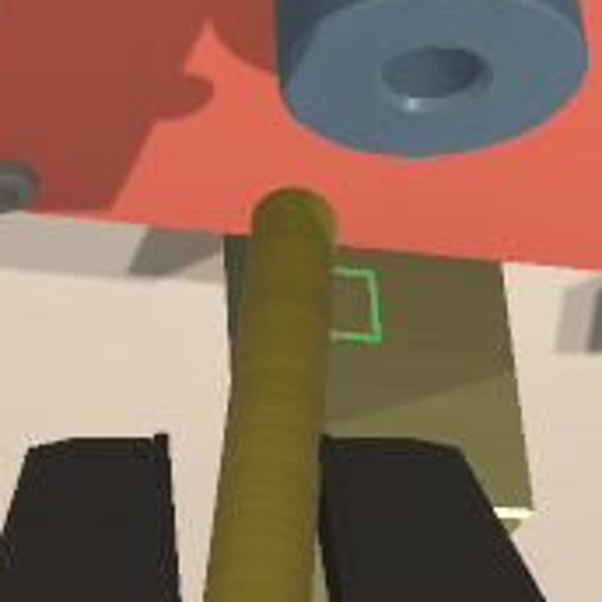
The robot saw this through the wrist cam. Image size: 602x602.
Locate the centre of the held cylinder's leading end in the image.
[294, 223]

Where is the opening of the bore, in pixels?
[432, 79]

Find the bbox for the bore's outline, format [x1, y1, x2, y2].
[383, 51, 483, 106]

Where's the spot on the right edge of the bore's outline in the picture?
[483, 75]

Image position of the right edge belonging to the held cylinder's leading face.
[337, 222]

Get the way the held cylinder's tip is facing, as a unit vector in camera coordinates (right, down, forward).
[0.15, -0.46, 0.87]

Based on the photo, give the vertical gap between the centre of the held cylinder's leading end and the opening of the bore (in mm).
6.1 mm

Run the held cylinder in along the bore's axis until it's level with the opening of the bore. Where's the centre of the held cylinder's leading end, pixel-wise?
[289, 155]

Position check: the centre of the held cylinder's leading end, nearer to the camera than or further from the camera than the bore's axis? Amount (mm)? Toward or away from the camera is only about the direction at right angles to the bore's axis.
further, 8.9 mm

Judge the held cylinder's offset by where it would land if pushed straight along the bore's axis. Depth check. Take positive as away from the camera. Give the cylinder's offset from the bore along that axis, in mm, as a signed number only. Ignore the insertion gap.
+8.9

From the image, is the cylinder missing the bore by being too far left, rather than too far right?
Yes

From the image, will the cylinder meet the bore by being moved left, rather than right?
No

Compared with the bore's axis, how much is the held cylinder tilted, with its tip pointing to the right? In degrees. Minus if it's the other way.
4.4

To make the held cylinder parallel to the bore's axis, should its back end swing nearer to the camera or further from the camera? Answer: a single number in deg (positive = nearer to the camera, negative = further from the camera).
-27.4

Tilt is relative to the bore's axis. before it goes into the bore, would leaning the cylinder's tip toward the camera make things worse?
no
